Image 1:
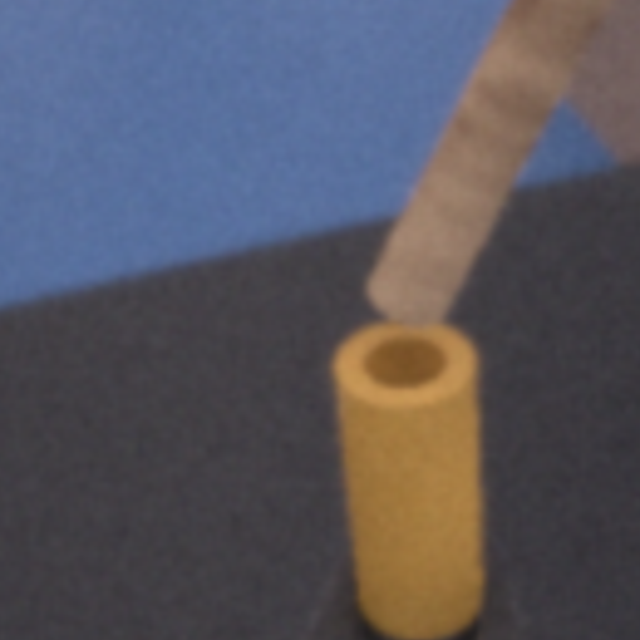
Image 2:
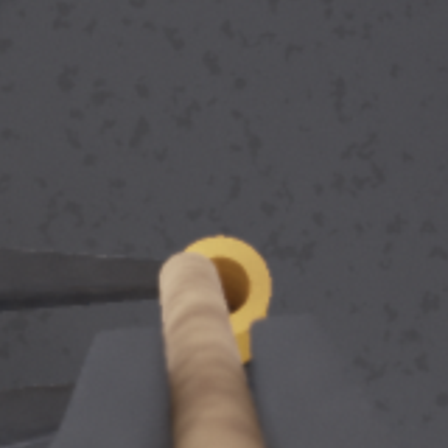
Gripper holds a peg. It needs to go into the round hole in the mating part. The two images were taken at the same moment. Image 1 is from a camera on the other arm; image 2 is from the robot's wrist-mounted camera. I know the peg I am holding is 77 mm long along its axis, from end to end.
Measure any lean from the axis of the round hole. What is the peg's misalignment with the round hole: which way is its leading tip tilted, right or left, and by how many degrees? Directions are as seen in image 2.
Left, 3 degrees
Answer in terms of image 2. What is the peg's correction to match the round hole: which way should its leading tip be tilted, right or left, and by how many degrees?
Right, 3 degrees
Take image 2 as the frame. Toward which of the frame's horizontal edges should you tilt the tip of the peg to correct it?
Toward the bottom edge
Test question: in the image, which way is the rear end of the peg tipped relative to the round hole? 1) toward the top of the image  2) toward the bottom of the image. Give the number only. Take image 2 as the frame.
2
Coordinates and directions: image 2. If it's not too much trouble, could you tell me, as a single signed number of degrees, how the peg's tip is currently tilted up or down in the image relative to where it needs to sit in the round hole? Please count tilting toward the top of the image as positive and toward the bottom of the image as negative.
+25°
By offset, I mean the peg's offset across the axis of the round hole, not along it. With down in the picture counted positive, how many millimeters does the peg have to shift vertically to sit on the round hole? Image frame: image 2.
-1 mm
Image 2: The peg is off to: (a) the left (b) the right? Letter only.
a
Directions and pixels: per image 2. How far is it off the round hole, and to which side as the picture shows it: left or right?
4 mm to the left
